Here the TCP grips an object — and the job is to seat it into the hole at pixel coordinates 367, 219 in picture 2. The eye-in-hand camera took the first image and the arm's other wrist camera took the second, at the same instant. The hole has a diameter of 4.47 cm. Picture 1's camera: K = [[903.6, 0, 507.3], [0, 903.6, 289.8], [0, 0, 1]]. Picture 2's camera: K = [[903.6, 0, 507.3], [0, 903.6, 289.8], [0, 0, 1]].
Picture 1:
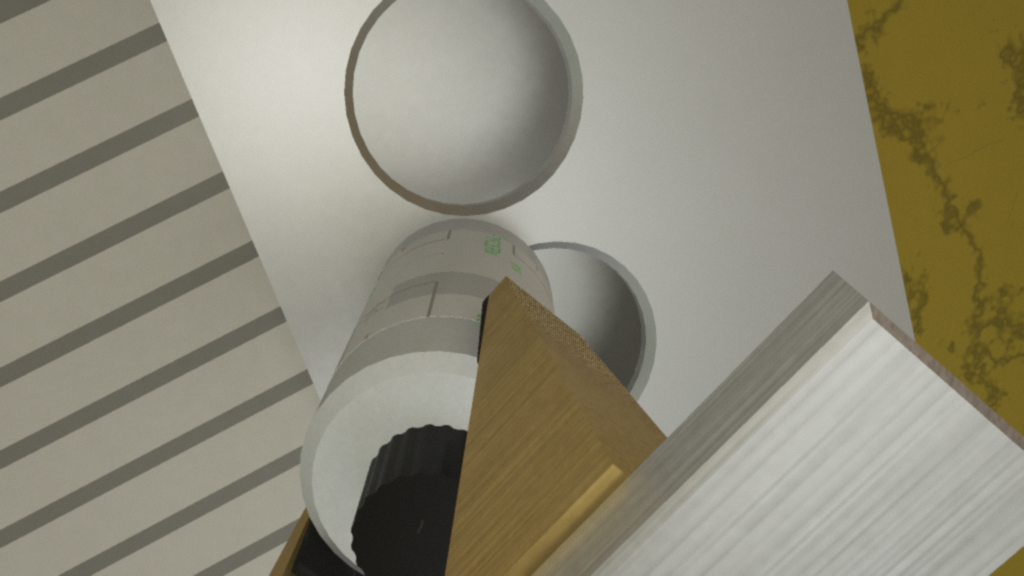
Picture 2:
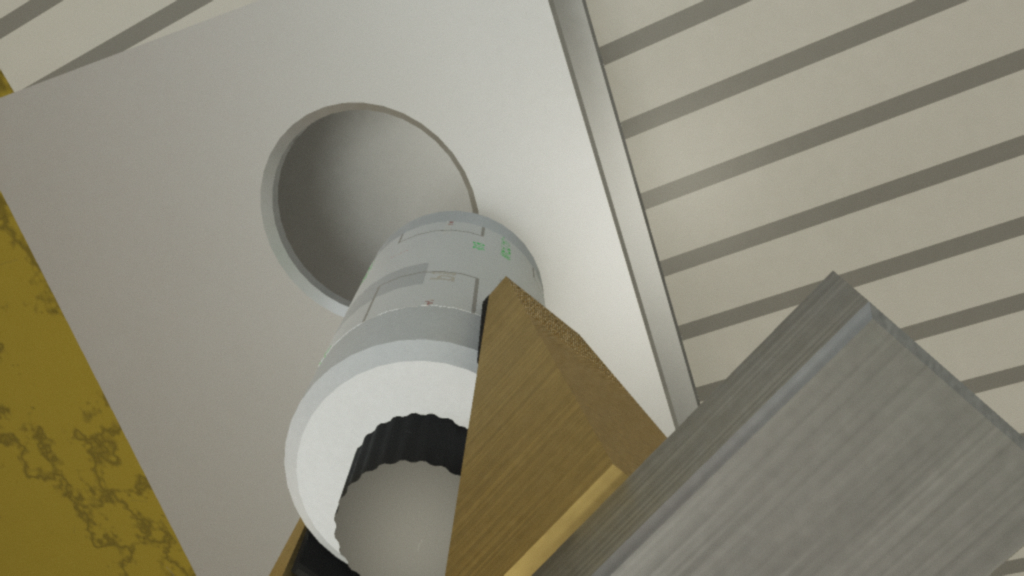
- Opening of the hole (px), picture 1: (552,350)
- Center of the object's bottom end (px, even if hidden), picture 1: (464,301)
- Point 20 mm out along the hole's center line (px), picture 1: (580,380)
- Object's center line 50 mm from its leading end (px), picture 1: (448,407)
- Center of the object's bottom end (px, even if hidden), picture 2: (455,294)
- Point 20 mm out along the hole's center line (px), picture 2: (327,251)
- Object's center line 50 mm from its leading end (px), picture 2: (436,397)
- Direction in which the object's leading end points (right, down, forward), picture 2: [0.00, -0.31, 0.95]
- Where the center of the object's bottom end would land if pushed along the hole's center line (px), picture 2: (461,286)
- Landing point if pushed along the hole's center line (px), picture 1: (461,296)
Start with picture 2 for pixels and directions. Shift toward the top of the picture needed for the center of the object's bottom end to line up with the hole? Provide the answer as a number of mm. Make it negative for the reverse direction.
+13.2
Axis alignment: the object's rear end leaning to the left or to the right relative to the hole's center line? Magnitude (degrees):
Right, 13.2 deg
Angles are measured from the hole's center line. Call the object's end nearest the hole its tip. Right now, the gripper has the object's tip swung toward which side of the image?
Left
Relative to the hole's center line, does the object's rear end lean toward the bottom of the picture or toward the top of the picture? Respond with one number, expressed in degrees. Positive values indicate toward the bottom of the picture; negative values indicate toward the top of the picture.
-4.5
